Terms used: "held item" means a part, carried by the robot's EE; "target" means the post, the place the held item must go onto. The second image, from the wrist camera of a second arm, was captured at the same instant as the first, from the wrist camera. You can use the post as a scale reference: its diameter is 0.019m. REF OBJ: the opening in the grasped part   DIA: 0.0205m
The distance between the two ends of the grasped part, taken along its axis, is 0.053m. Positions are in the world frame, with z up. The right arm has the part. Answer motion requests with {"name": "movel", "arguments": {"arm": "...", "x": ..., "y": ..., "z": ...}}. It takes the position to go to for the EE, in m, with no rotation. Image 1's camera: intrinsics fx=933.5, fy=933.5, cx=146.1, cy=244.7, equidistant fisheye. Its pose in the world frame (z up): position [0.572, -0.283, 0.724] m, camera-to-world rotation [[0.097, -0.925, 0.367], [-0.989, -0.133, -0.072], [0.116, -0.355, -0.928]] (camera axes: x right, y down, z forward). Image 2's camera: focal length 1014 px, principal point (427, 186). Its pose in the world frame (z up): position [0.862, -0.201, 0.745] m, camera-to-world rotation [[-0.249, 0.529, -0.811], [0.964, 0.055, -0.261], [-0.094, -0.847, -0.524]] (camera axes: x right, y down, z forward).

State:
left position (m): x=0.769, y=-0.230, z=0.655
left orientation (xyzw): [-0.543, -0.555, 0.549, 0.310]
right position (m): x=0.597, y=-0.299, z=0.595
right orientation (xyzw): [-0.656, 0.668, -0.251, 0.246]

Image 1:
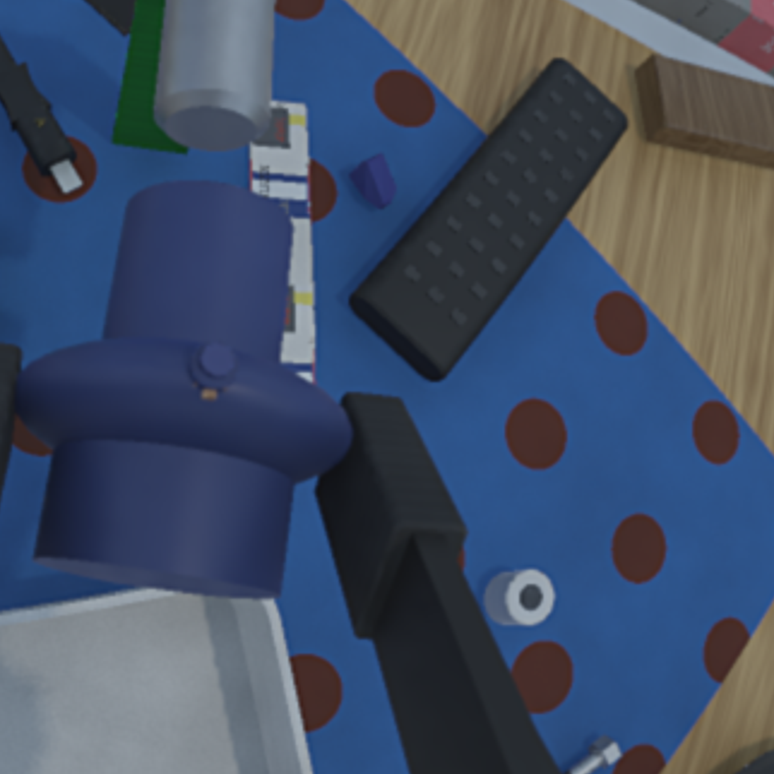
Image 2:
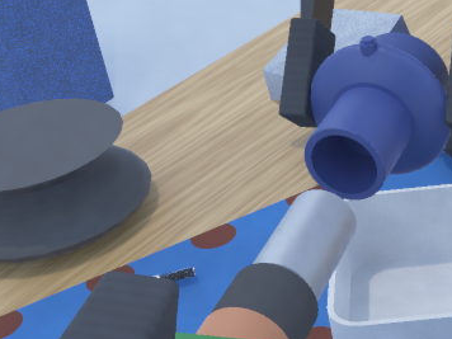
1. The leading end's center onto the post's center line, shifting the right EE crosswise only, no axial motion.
{"name": "movel", "arguments": {"arm": "right", "x": 0.597, "y": -0.299, "z": 0.590}}
